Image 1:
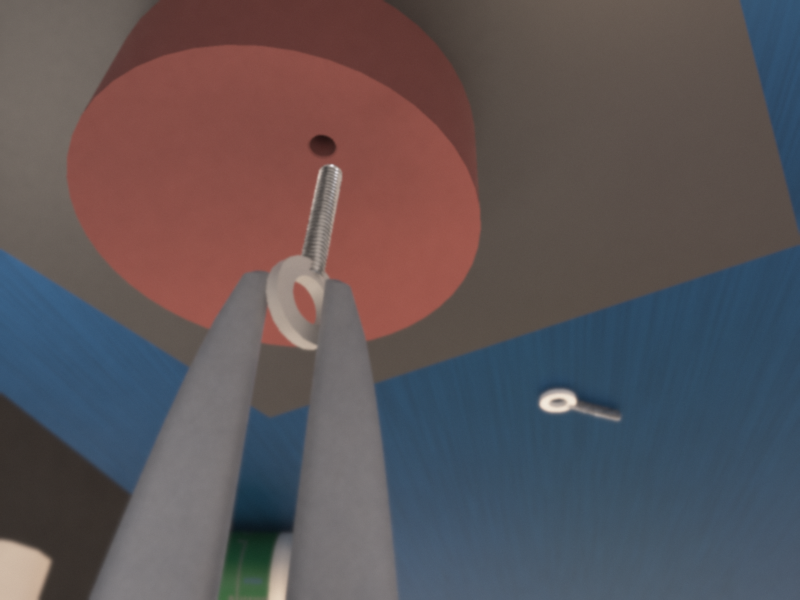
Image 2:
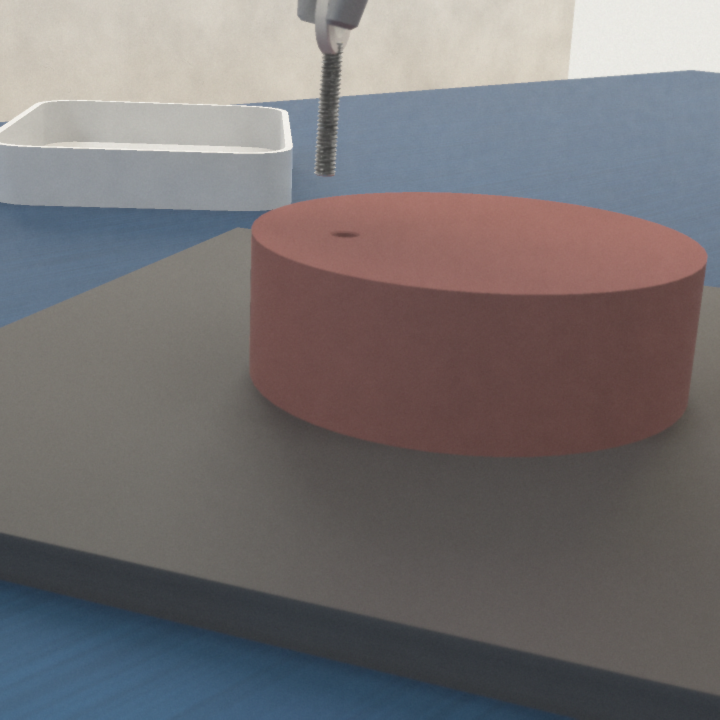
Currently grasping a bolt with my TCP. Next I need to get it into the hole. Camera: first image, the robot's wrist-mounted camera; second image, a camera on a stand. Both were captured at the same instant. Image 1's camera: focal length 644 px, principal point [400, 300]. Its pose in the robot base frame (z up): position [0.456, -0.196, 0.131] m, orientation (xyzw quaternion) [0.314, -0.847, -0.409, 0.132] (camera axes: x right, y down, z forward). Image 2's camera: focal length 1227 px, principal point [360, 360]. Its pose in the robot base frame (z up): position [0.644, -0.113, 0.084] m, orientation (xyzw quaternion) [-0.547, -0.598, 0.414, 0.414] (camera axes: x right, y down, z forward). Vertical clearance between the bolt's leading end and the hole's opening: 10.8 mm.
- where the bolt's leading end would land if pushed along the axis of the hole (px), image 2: [322, 232]
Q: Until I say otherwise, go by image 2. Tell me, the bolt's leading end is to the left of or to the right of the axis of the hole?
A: left
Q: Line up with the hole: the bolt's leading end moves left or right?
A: right
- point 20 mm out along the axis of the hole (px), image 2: [349, 125]
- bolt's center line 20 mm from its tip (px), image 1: [313, 259]
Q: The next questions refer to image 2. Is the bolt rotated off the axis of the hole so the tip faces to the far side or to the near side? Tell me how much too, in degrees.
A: 1° to the far side
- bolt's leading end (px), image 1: [331, 172]
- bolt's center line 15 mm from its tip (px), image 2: [329, 91]
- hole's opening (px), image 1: [322, 147]
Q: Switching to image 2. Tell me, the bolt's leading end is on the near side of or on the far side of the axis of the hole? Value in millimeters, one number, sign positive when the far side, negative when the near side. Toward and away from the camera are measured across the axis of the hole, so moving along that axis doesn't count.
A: 0.6
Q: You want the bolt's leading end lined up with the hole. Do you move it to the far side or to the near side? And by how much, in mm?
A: 0.6 mm to the near side
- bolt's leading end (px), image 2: [324, 174]
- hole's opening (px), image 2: [345, 234]
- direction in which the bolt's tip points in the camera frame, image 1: [0.07, -0.78, 0.62]
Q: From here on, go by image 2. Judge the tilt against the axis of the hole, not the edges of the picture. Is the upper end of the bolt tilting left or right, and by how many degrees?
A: Right, 2 degrees
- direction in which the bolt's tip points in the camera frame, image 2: [-0.07, 0.94, 0.33]
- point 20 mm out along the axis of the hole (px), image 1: [309, 222]
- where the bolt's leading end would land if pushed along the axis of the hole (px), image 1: [337, 133]
